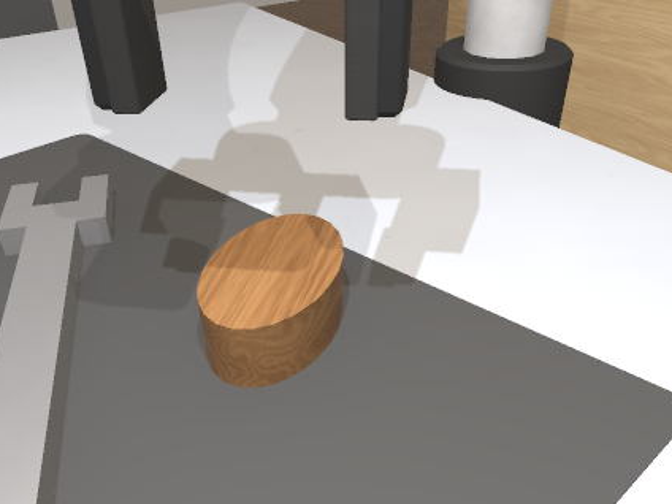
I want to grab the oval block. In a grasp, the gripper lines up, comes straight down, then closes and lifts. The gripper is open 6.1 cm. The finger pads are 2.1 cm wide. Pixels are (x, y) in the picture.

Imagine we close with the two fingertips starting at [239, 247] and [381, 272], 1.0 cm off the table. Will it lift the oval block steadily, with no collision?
Yes
